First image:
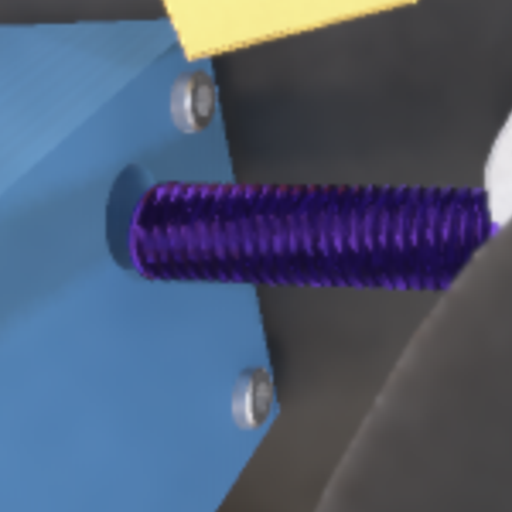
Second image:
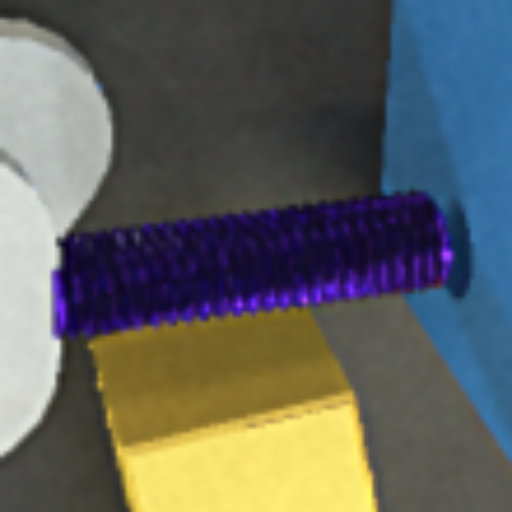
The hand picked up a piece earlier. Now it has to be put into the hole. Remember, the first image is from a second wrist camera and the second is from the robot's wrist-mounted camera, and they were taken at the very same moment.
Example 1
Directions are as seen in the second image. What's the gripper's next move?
Tilt the piece's rear end 4° toward the top of the picture and 6° away from the viewer, pivoting on its tip. Shift the piece 1 mm toward the bottom of the picture and 1 mm away from the viewer. Then slide it straight in.
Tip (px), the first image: (156, 230)
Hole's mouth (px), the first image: (133, 215)
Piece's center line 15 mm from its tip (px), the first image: (323, 235)
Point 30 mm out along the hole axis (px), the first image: (491, 206)
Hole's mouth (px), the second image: (452, 244)
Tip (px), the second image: (429, 238)
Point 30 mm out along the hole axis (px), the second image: (78, 262)
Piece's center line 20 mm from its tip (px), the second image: (187, 270)
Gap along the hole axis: 2 mm
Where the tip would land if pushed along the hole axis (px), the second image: (456, 237)
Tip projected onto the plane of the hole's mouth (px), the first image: (131, 231)
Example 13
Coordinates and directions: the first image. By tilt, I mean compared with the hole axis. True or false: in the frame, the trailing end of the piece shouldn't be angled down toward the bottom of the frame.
True
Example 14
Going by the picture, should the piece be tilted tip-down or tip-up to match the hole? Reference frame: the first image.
tip-down
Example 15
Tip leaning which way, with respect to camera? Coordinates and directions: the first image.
Away from the camera.
